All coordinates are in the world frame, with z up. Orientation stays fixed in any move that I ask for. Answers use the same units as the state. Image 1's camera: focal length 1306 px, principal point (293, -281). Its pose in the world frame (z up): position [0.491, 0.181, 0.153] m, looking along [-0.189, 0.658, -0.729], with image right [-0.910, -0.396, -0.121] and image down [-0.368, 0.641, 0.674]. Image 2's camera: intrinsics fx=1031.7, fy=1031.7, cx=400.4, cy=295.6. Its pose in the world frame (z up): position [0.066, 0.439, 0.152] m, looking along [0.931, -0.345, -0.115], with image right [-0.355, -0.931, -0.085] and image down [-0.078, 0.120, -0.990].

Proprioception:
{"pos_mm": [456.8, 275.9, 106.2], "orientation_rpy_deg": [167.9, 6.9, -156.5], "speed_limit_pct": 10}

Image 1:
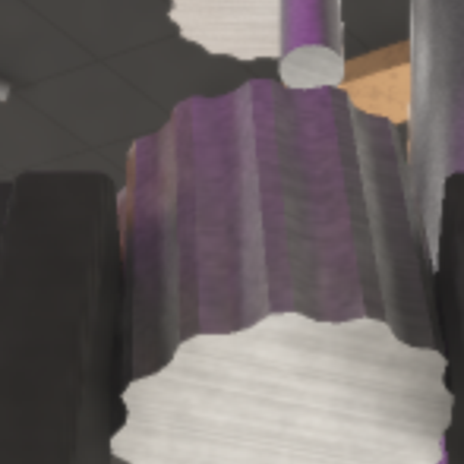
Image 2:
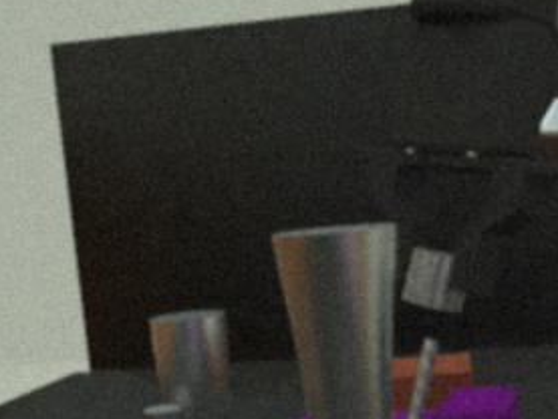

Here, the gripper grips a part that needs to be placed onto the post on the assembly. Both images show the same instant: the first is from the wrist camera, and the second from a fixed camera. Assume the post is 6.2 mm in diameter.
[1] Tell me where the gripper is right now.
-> [456.8, 275.9, 106.2]
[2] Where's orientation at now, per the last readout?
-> [167.9, 6.9, -156.5]
